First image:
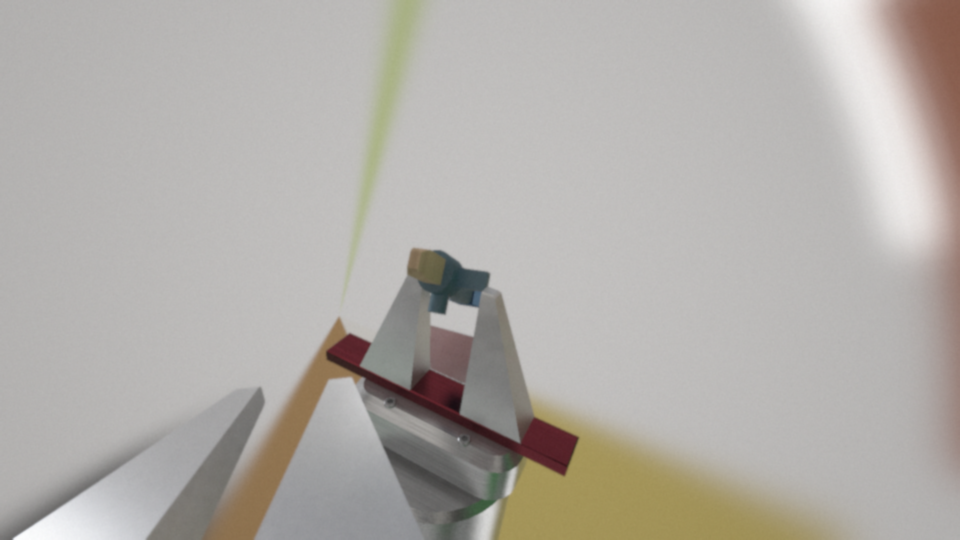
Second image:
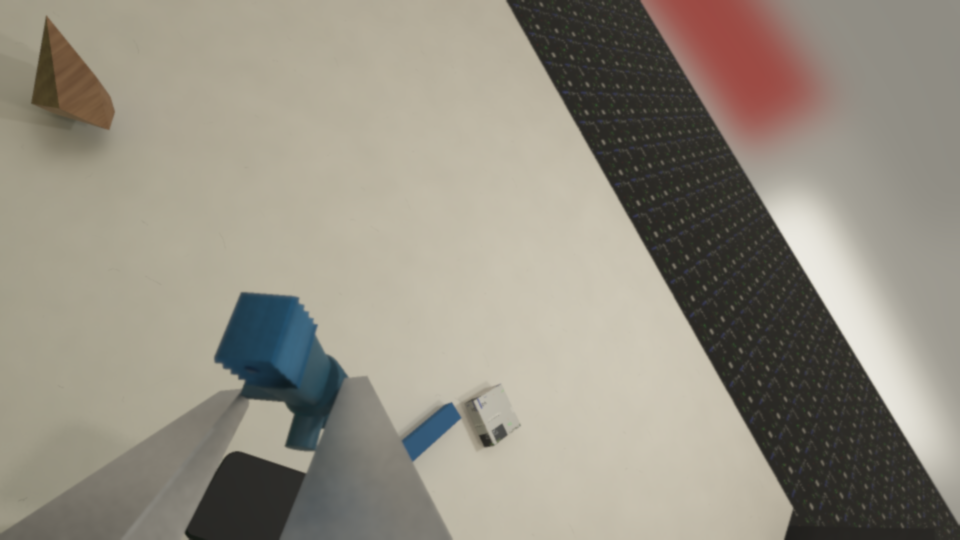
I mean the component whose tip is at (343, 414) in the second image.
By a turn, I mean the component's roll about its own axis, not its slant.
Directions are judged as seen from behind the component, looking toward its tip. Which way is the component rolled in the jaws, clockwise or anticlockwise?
clockwise
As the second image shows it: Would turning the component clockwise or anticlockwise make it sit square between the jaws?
anticlockwise
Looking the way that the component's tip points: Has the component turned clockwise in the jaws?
yes
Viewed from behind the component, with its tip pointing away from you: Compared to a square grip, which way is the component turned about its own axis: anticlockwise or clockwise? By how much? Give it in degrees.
clockwise, 11 degrees
